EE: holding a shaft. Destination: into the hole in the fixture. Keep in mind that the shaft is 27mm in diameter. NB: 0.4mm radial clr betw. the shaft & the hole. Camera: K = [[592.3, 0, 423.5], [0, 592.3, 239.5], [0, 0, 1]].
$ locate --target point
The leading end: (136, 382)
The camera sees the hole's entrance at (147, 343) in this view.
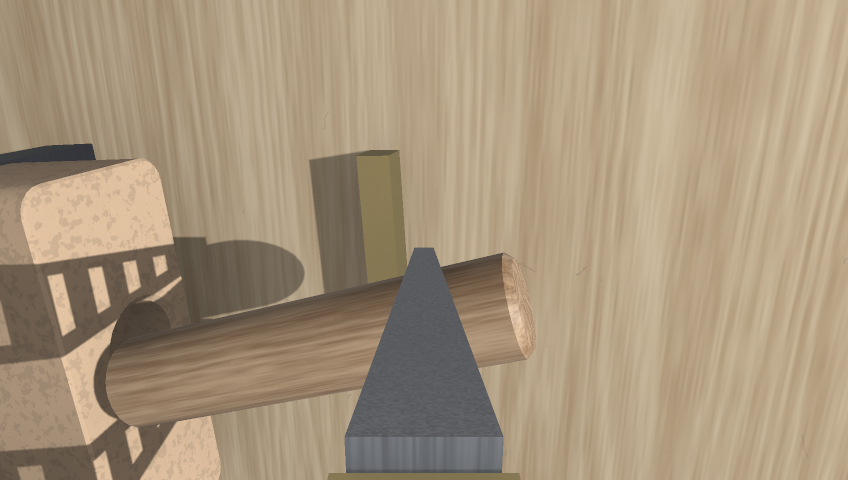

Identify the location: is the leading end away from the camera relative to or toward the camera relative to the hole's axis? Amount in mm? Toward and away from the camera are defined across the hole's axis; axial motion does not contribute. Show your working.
Leading end at (136, 382), hole at (147, 343)
Gap along the axis ≈ 6.5 mm
Pushed straight in, it lands at (119, 380)
Its miss has a component of 21.1 px toward the camera
Scale that way ≈ 2.29 px/mm
Offset = 21.1 / 2.29 = 9.2 mm
Answer: 9.2 mm toward
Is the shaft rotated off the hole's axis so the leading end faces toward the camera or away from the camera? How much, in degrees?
4 degrees away
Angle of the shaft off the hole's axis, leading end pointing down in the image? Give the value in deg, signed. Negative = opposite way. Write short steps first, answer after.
Leading end at (136, 382)
50 mm back along its center line: (279, 353)
If it were straight, that would be at (284, 395)
The difference has a component of 42.0 px up in the image
At about 3.68 px/mm, that's 42.0 / 3.68 = 11.4 mm
Its tail end leans asin(11.4 / 50) = 13° that way, so its leading end points down in the image
Answer: 13
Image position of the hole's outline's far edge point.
(175, 346)
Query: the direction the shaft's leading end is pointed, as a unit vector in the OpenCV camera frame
[-0.93, 0.23, 0.27]
